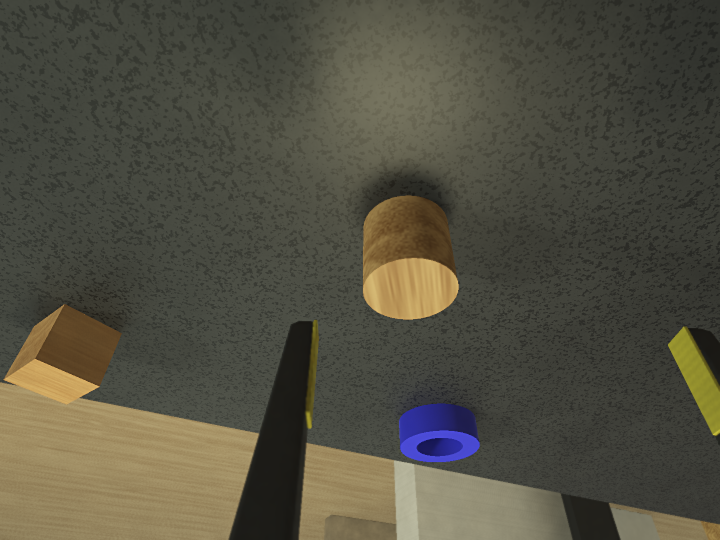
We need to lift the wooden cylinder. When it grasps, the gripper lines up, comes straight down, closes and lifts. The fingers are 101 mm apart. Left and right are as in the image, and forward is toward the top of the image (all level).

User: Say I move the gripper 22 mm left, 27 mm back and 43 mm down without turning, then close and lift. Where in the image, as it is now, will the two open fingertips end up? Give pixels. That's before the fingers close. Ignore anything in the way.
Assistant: [274, 277] and [535, 281]

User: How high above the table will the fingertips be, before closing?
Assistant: 31 mm

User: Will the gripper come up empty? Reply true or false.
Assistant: false
